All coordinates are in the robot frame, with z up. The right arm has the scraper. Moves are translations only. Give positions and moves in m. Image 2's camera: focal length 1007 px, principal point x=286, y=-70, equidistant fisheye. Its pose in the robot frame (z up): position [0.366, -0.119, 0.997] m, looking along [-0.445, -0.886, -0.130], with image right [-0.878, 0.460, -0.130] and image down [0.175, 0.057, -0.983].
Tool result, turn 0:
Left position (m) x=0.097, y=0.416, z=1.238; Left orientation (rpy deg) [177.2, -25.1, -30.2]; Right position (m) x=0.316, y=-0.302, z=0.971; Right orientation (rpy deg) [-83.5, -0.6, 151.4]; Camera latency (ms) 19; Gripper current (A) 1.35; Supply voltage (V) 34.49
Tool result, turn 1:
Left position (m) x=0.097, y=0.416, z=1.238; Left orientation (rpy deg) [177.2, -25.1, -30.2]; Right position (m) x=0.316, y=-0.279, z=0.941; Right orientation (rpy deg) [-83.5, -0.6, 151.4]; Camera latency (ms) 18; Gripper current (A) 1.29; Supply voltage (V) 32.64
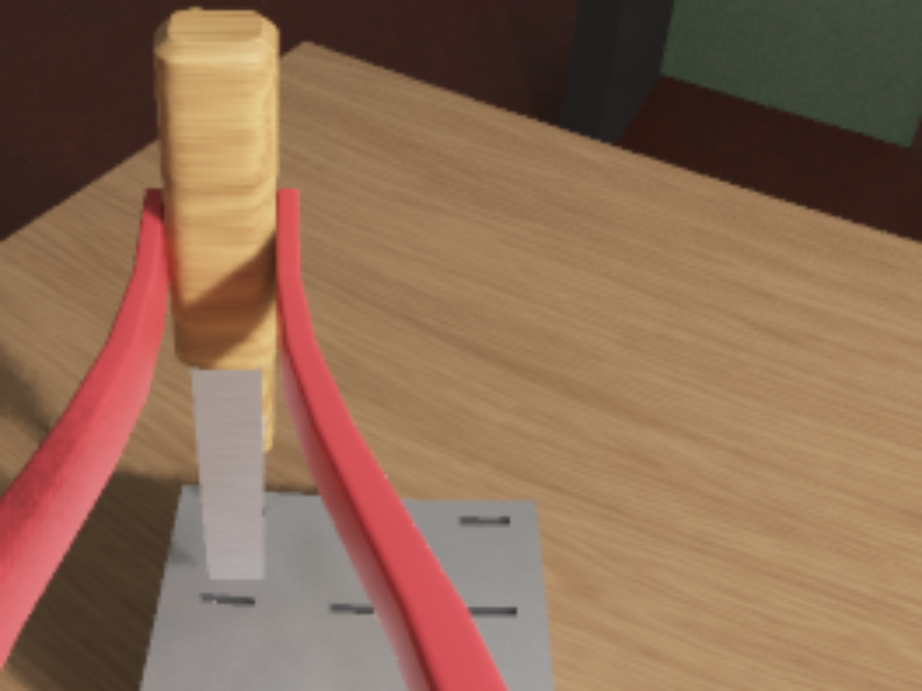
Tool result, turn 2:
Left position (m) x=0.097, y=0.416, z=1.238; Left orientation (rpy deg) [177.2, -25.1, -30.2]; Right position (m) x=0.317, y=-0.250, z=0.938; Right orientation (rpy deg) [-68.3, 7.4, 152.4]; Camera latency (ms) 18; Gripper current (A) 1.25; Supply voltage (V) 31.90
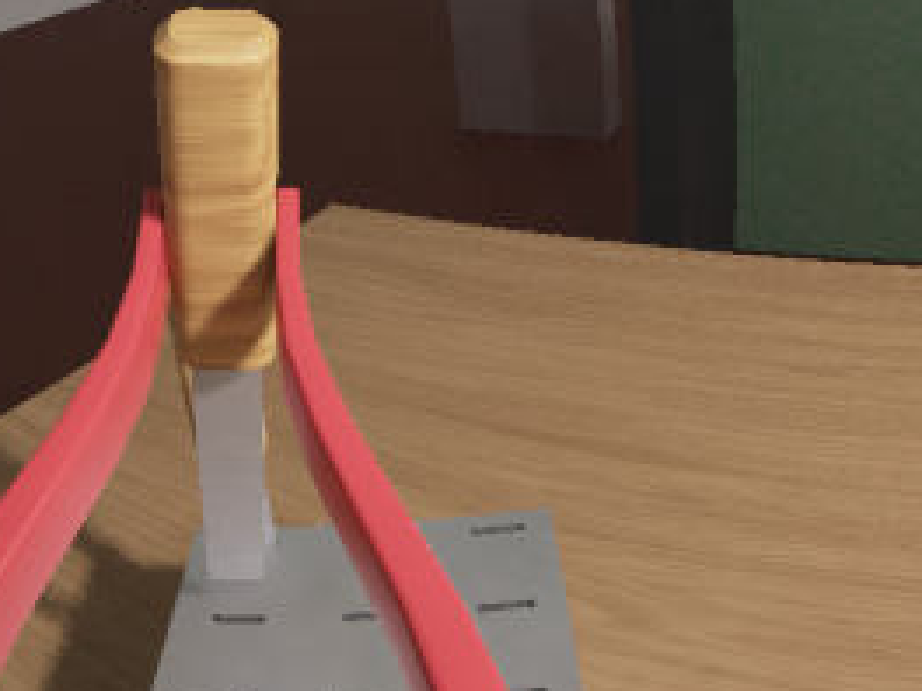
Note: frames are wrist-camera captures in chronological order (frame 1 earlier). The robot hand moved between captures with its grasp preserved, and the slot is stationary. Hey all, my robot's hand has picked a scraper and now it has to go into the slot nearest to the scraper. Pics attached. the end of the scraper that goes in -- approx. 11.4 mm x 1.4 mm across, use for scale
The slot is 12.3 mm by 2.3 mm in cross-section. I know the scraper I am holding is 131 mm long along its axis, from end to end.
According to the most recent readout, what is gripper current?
1.25 A
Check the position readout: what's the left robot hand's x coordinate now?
0.097
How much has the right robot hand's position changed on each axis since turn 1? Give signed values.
x=0.001, y=0.029, z=-0.003
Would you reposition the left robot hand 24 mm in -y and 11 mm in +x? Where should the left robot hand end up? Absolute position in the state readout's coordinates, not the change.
x=0.108, y=0.392, z=1.238
